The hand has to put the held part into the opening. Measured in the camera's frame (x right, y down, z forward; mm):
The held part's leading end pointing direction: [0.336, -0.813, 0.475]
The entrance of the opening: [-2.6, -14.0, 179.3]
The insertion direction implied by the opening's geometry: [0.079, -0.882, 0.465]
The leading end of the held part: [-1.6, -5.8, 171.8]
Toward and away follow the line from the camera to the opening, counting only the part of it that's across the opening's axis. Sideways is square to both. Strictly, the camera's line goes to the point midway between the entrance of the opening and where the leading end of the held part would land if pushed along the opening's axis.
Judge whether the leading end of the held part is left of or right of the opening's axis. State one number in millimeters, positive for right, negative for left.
+1.6
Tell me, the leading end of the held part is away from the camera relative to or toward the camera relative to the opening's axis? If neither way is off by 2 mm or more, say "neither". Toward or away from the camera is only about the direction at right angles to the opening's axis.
Toward
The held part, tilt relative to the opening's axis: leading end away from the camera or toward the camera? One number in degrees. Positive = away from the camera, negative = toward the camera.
+1
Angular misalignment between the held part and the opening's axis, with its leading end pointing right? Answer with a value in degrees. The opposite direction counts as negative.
+15
